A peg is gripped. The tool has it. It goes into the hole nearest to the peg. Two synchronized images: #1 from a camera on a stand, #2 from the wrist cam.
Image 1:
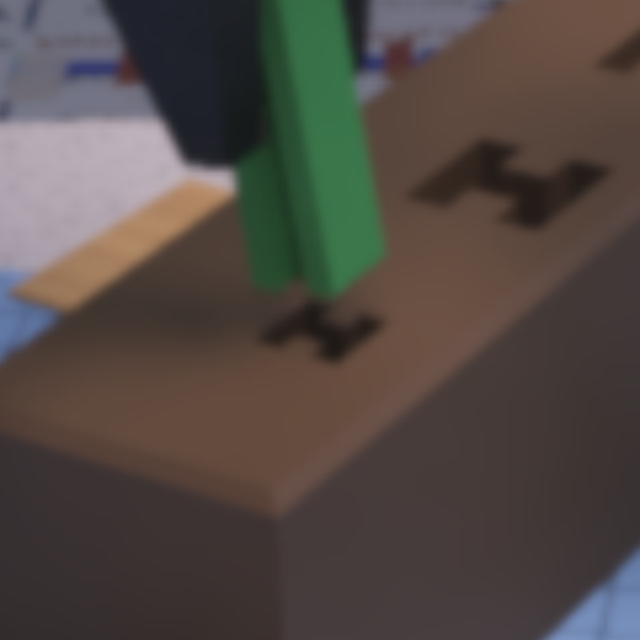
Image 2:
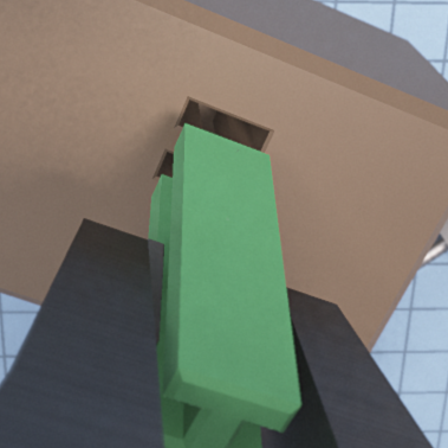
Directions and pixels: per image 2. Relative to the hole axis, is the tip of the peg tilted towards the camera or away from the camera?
Towards
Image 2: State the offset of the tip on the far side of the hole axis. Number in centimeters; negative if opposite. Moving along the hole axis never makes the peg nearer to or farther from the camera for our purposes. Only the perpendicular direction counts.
-0.02
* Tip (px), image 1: [320, 276]
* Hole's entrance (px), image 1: [320, 329]
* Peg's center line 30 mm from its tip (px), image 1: [270, 11]
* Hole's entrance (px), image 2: [213, 155]
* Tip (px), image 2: [209, 173]
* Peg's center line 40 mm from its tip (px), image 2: [214, 432]
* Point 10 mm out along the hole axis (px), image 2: [218, 187]
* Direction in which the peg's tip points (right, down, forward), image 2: [-0.01, -0.56, 0.83]
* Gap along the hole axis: 0.60 cm
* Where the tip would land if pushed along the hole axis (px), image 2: [206, 154]
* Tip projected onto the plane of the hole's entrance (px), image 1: [322, 326]
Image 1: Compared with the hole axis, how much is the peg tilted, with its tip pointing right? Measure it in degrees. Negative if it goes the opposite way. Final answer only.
8
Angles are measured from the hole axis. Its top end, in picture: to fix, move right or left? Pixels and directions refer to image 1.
right
